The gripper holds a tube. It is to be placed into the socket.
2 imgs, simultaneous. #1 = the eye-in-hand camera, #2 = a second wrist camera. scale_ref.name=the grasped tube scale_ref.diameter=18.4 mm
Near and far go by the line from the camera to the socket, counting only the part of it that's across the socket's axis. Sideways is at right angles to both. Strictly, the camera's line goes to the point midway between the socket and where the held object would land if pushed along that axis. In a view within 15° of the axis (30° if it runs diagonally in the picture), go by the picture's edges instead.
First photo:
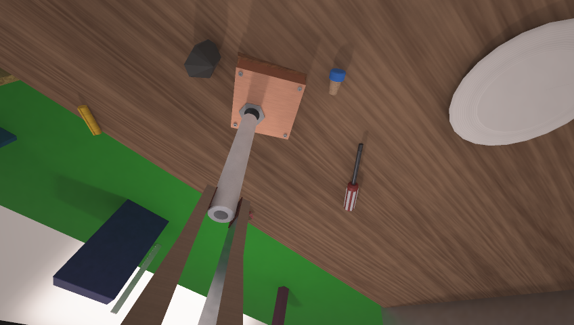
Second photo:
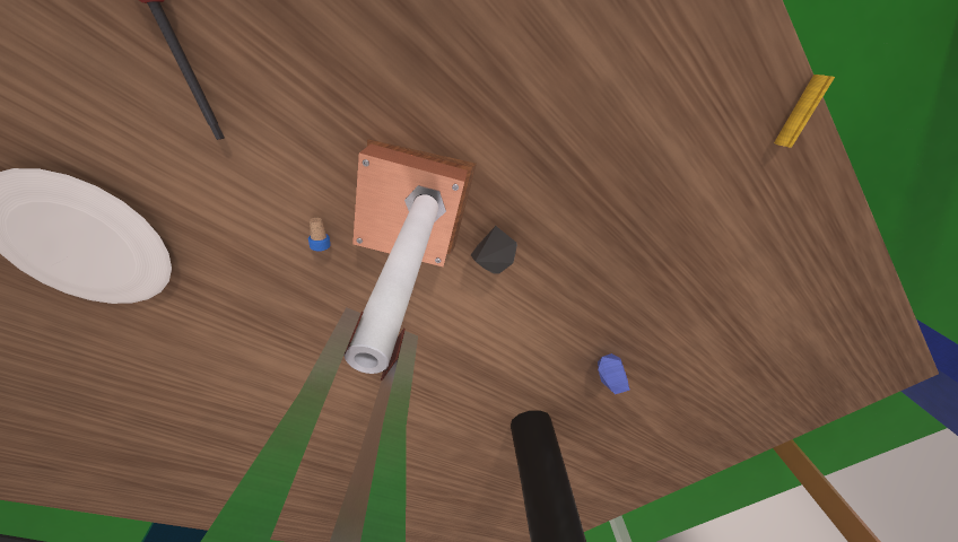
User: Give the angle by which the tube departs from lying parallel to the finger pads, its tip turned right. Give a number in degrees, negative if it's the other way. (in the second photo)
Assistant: 2

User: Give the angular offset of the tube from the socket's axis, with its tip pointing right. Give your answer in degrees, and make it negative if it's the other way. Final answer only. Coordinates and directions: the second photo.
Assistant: -2

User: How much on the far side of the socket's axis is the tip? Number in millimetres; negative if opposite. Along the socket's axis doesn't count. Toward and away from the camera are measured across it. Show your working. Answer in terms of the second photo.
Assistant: The second photo: tip at (425, 206), socket at (425, 205)
The first photo: tip at (249, 120), socket at (251, 114)
Let g be the gap along the axis, d the offset away from the second photo's camera, and s the offset to the right in the second photo
s ≈ 0.5 mm
In the second photo it looks 0.3 mm out along the axis: 0.43 g + 0.9 d = 0.3
In the first photo it looks 7.3 mm out along the axis: 0.51 g - 0.85 d - 0.12 s = 7.3
Solving: g = 8.3 mm, d = -3.7 mm
Answer: -3.7

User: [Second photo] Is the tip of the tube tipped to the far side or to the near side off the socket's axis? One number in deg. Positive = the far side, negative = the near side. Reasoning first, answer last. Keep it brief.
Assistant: If it were straight, the tube would be seen about 25° from end-on
It's seen about 29° from end-on
Its tail end leans 29 - 25 = 4° to the far side, so its tip points to the near side
Answer: -4
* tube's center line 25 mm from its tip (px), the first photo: (246, 131)
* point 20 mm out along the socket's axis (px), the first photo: (249, 123)
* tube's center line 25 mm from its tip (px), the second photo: (419, 223)
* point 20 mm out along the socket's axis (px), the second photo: (420, 216)
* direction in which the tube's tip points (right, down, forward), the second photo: [0.08, -0.61, 0.79]
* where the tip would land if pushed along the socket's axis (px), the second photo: (427, 202)
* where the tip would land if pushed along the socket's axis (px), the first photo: (250, 117)
